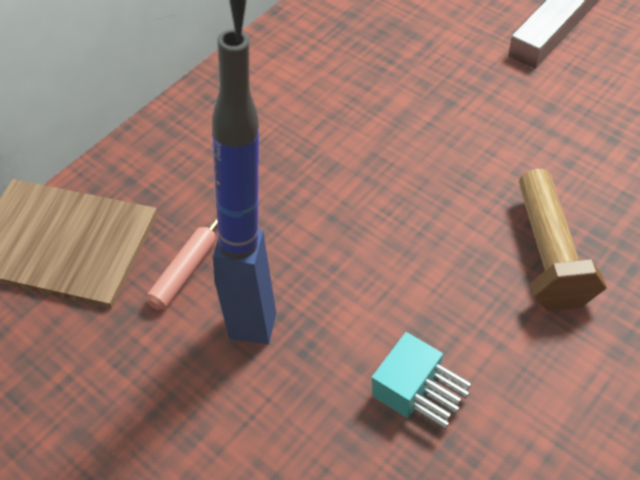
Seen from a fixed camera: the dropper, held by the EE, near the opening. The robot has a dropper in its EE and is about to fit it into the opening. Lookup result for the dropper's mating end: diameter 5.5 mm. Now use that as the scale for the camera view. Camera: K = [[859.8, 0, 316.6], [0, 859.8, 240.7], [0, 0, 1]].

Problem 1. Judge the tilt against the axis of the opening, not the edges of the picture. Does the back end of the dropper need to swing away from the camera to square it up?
No
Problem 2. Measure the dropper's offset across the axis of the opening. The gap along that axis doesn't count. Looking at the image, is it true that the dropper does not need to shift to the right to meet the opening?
Yes
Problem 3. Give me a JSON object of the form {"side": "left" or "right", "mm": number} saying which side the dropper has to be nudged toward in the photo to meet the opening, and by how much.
{"side": "left", "mm": 1.5}
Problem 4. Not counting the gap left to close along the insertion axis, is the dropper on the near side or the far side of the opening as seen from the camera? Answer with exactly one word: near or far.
near
